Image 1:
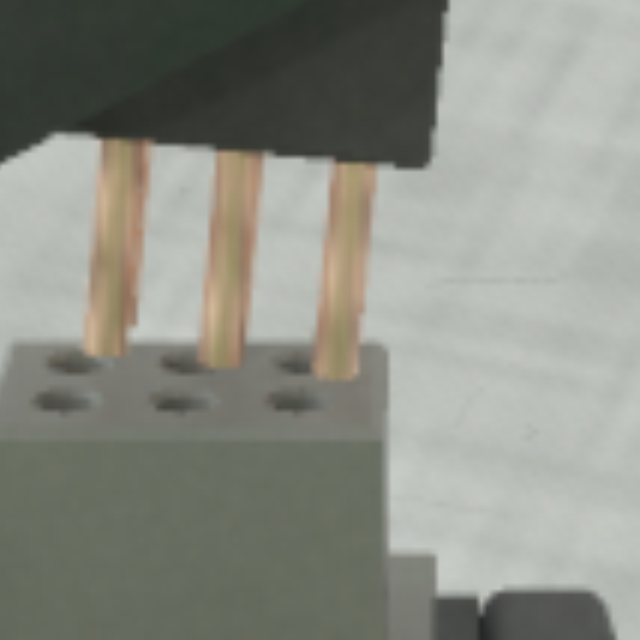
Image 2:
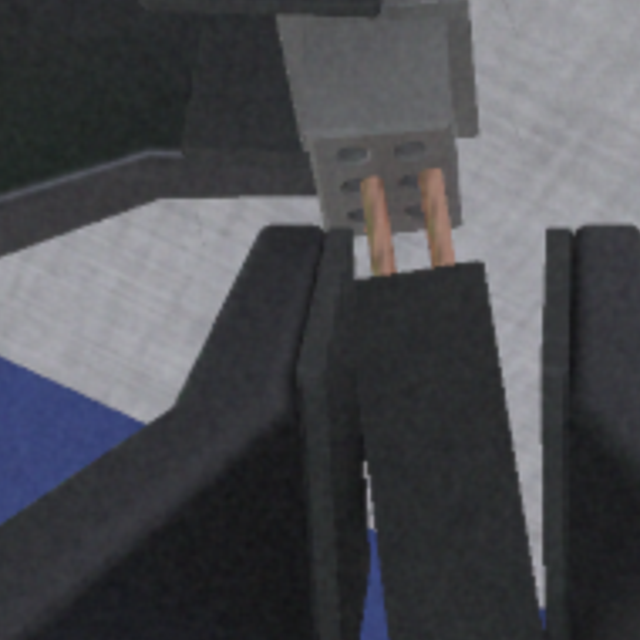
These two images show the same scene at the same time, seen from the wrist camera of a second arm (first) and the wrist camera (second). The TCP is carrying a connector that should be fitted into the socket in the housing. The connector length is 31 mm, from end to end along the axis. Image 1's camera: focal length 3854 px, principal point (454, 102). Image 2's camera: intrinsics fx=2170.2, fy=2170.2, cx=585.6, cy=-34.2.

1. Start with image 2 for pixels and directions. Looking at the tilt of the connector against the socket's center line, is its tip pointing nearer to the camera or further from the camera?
nearer

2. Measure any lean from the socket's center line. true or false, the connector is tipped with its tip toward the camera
true

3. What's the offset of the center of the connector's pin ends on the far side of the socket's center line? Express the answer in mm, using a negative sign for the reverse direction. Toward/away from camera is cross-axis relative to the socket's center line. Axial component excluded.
1.0

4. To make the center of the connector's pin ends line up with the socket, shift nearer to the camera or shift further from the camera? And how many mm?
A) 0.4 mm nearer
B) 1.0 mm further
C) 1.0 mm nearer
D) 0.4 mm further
C

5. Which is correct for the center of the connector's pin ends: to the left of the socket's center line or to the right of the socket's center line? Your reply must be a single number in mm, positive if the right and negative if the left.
1.0

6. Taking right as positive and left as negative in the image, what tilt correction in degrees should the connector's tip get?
5°
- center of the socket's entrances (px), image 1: (187, 380)
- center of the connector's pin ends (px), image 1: (223, 347)
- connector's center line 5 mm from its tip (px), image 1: (237, 188)
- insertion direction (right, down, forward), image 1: [0.00, 0.97, 0.26]
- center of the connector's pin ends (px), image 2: (404, 203)
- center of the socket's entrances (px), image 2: (387, 185)
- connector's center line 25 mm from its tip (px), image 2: (462, 611)
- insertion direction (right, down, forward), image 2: [-0.09, -0.79, 0.61]
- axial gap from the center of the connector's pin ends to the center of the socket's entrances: 0.7 mm
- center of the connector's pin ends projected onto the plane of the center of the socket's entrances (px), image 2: (404, 193)
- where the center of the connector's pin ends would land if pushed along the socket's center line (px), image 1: (223, 370)

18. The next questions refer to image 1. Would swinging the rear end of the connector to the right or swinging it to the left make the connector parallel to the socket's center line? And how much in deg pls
left, 6°

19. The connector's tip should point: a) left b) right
b
